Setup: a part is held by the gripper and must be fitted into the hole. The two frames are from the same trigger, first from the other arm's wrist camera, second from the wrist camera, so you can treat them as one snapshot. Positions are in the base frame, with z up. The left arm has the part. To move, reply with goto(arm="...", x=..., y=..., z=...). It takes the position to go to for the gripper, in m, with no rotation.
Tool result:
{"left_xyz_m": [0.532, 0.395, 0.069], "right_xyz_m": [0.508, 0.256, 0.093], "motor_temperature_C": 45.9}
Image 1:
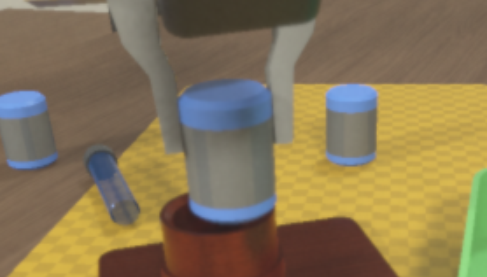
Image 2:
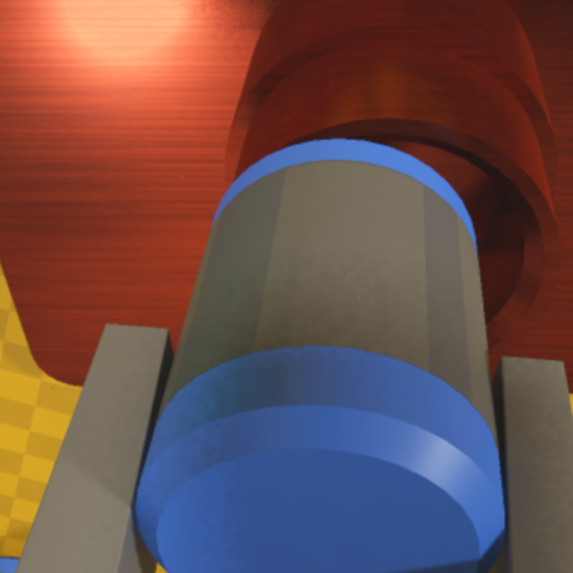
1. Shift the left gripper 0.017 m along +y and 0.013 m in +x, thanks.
goto(arm="left", x=0.545, y=0.412, z=0.069)
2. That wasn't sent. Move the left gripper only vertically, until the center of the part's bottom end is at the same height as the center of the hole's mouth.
goto(arm="left", x=0.532, y=0.395, z=0.066)
